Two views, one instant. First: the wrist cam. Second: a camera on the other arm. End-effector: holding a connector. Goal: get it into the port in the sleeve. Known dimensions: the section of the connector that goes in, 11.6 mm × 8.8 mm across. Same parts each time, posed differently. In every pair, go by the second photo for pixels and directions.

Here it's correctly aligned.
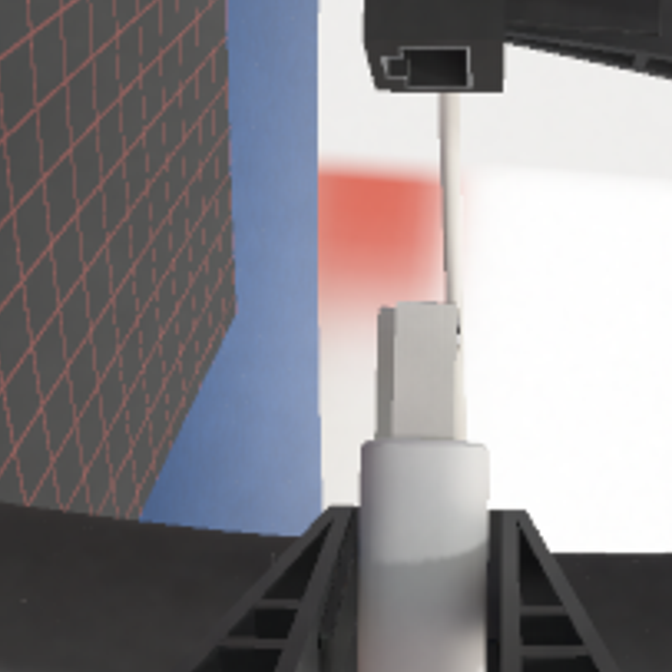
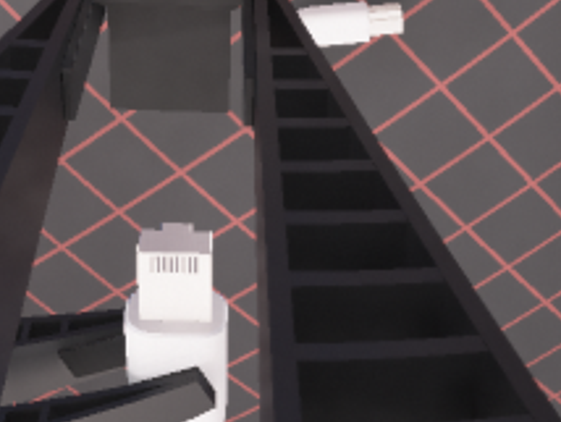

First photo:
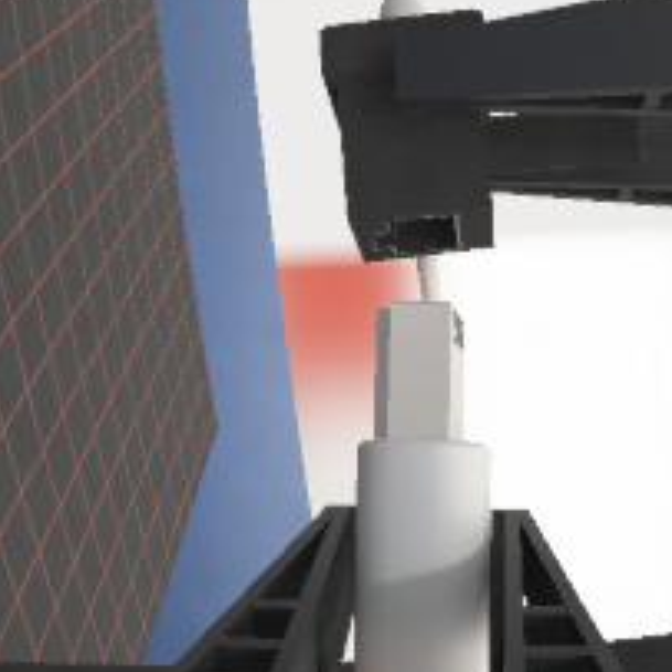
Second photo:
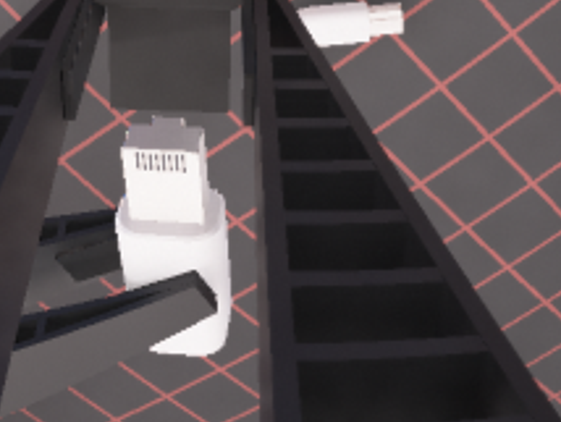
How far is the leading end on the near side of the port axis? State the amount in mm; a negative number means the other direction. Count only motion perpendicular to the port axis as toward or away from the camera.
-0.5
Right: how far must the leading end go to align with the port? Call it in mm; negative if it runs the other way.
1.6
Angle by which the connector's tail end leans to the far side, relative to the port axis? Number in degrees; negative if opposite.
7
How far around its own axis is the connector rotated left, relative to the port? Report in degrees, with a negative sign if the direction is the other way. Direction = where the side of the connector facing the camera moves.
6
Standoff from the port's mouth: 9.5 mm

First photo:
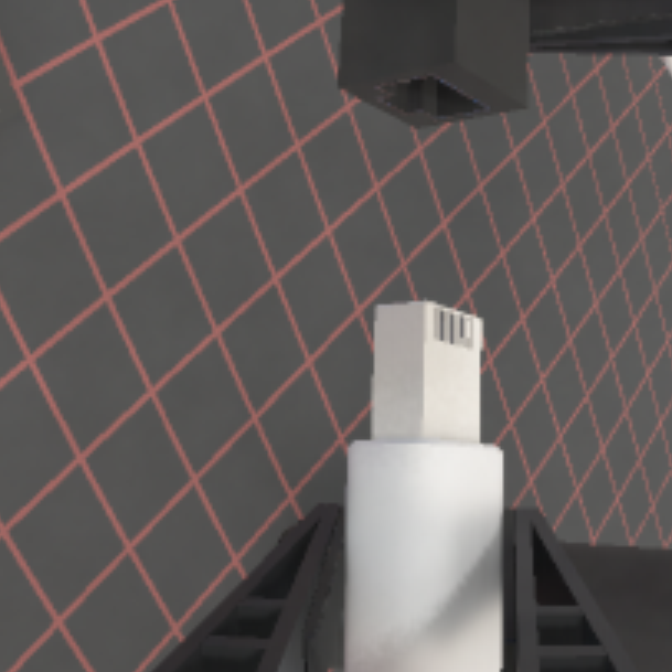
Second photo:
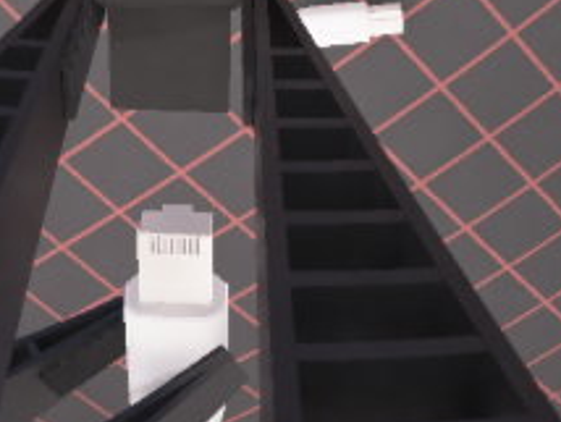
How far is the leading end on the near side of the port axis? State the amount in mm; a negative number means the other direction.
0.0
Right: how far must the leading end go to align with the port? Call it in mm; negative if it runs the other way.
-0.2
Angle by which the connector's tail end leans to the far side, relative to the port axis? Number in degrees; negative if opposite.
0
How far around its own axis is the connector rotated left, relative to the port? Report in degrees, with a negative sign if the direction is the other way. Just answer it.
0
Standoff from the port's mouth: 25.4 mm

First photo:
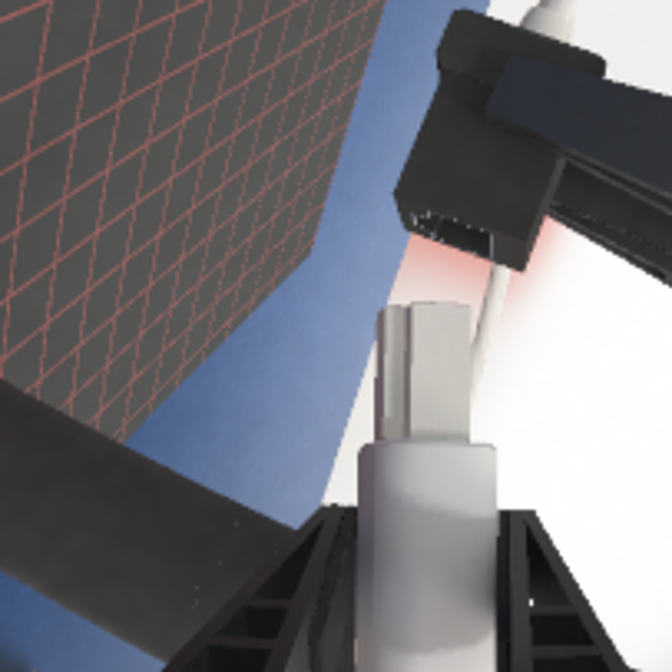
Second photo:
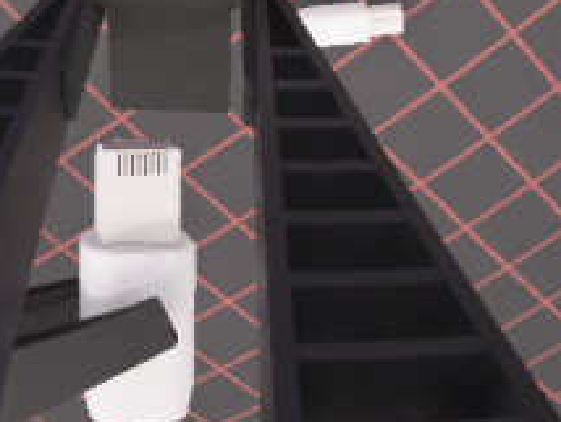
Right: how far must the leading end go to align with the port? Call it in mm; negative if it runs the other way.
5.4
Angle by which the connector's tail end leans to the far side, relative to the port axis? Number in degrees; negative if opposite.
-20
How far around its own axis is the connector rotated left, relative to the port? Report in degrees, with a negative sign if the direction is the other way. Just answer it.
-18
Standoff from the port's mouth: 10.6 mm
